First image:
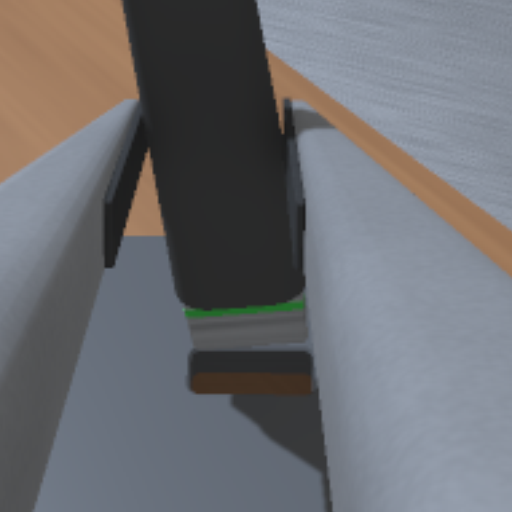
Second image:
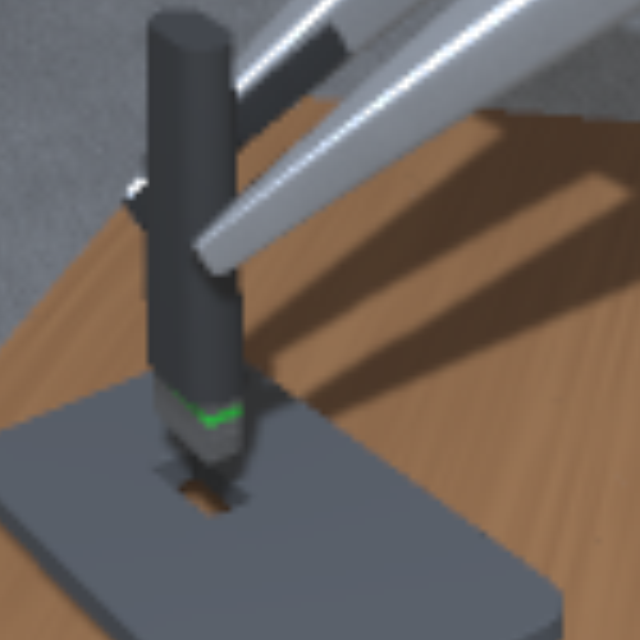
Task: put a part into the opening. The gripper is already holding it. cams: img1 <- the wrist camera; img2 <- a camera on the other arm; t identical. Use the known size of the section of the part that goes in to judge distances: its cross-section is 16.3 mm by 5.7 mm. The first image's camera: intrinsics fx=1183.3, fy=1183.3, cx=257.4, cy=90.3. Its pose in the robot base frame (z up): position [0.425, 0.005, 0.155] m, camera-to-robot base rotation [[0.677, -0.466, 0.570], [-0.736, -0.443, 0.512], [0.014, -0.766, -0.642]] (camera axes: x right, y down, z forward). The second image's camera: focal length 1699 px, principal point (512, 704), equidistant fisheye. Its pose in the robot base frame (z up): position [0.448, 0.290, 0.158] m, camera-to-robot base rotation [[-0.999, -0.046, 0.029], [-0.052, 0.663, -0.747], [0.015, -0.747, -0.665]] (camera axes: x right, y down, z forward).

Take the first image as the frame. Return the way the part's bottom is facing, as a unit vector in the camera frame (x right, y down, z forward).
[0.11, 0.76, 0.64]
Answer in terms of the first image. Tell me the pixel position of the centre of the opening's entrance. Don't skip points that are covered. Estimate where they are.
(252, 370)
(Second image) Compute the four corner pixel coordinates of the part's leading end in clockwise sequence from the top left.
(155, 412), (185, 399), (239, 451), (208, 464)
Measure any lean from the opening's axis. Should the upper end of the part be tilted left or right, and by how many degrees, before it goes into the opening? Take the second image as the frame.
Left, 3 degrees
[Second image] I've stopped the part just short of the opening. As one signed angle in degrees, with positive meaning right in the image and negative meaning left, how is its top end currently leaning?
3°
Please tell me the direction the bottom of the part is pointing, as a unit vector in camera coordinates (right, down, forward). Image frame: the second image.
[-0.10, 0.67, 0.73]
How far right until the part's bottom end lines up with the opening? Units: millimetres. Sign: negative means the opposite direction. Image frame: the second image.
-0.1
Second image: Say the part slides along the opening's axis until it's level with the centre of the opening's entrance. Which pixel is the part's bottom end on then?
(202, 481)
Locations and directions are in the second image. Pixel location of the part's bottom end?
(196, 431)
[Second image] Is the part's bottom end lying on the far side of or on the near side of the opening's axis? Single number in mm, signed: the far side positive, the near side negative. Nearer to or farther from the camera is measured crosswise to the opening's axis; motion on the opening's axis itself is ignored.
-0.3
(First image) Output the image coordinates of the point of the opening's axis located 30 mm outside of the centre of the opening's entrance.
(255, 230)
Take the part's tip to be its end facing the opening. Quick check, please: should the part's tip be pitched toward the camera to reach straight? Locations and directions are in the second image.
Yes
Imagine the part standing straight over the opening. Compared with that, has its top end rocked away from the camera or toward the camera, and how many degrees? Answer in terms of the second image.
Toward the camera, 7 degrees.
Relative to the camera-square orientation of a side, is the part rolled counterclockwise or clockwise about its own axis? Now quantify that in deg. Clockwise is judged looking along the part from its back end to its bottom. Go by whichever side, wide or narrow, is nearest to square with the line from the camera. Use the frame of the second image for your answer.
Counterclockwise, 30 deg
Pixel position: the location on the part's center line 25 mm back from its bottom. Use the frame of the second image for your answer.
(193, 294)
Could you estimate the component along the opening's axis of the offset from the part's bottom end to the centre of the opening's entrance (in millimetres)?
9.2 mm
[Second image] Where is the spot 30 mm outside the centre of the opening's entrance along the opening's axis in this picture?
(183, 310)
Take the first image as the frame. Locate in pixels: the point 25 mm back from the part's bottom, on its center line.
(228, 209)
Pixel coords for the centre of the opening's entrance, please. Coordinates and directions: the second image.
(201, 480)
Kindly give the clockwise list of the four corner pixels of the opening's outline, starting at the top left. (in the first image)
(191, 348), (313, 349), (315, 393), (189, 392)
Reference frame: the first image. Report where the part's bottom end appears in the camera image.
(251, 331)
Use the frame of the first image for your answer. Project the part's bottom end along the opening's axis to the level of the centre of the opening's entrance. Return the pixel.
(250, 370)
